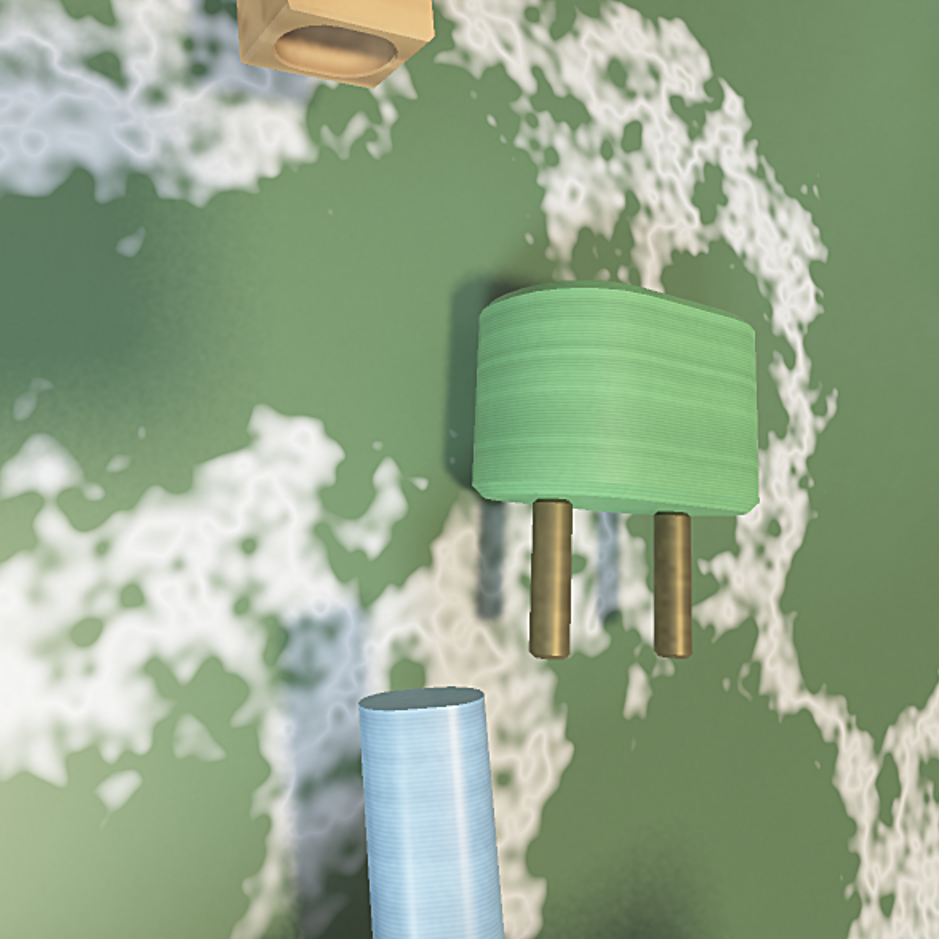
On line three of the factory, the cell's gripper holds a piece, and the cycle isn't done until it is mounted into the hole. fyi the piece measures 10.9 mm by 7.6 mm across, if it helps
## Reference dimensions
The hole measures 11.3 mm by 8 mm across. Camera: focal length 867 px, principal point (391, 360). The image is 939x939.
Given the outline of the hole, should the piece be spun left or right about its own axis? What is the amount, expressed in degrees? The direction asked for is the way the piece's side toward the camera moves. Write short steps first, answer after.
Across its leading end, its midline runs from (359, 703) to (483, 692)
Matched to the hole, that would run from (366, 709) to (472, 687)
So it's rolled about 28° left
So: Right, 28°

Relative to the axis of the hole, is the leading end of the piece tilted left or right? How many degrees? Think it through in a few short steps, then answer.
Leading end at (421, 698)
10 mm back along its center line: (430, 822)
If it were straight, that would be at (430, 821)
The difference has a component of 0.0 px left
At about 11.84 px/mm, that's 0.0 / 11.84 = 0.0 mm
Its tail end leans asin(0.0 / 10) = 0° that way
So: 0°

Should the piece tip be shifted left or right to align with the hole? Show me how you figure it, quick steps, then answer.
Leading end at (421, 698), hole at (336, 53)
Gap along the axis ≈ 57.7 mm
Pushed straight in, it lands at (375, 66)
Its miss has a component of 38.4 px right
Scale that way ≈ 10.72 px/mm
Offset = 38.4 / 10.72 = 3.6 mm
So: Left

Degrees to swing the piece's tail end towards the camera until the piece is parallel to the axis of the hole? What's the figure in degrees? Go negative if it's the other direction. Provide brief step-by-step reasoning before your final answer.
If it were straight, the piece would be seen about 104° from end-on
It's seen about 102° from end-on
Its tail end leans 104 - 102 = 2° towards the camera, so its leading end points away from the camera
So: -2

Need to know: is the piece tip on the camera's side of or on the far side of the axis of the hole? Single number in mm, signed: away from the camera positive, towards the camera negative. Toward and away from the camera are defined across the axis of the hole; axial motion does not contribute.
3.1

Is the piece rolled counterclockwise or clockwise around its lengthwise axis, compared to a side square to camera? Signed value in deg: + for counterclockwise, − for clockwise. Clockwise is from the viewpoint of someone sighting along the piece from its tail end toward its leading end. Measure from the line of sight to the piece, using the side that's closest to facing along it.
-3

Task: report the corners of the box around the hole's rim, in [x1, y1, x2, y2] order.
[275, 26, 395, 76]

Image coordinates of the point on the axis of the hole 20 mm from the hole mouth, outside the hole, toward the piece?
(350, 265)
